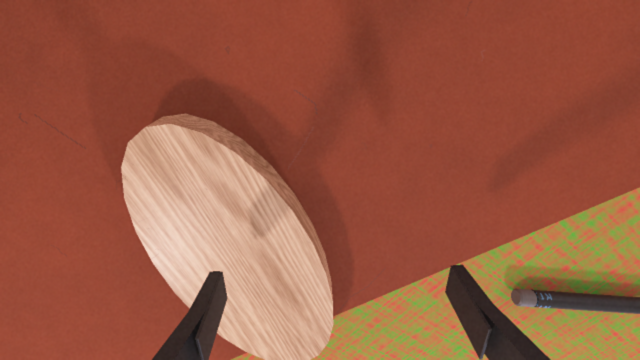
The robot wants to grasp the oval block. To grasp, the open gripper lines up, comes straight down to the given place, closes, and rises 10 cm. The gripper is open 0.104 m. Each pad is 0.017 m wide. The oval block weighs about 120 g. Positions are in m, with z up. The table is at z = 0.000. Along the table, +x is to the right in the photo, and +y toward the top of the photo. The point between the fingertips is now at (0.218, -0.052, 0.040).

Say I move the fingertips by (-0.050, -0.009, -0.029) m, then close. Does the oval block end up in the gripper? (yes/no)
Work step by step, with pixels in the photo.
Open fingertips: (149, 261) and (336, 256)
Their height above the table: 0.012 m
Way in: clear.
The fingers overlap it by 0.006 m from their tips.
Width at the pads: 0.092 m
Once gripped, the pads press on it about 10° from head-on.
Weight: about 120 g
Center of mass: (244, 258), 0.003 m horizontally from the middle of where it's gripped
The pads can hold that.
Answer: yes
